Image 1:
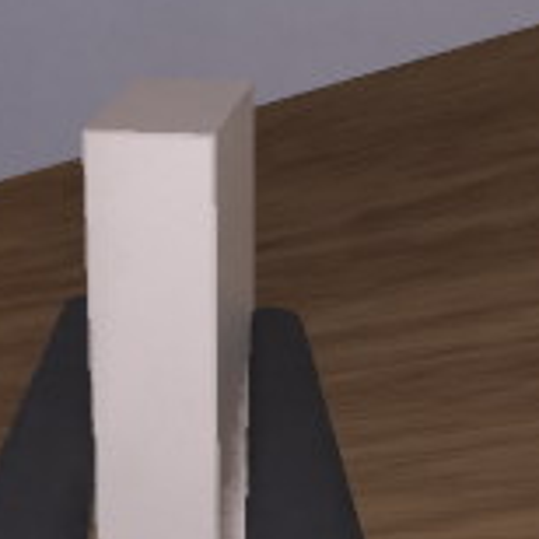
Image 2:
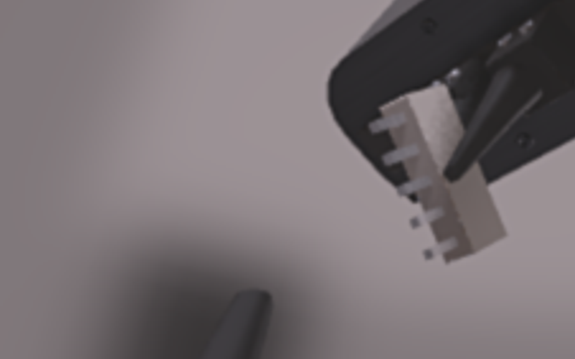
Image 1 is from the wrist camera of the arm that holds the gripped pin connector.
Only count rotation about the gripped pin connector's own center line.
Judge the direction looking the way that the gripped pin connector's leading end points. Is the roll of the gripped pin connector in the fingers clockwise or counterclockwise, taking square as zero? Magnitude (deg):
counterclockwise, 5°
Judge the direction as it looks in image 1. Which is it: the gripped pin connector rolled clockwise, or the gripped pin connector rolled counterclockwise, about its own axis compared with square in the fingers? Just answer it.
counterclockwise
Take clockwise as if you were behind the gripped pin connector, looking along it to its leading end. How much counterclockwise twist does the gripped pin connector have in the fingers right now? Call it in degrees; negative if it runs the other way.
5
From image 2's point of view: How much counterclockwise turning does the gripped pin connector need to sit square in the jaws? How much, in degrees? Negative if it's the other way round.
5
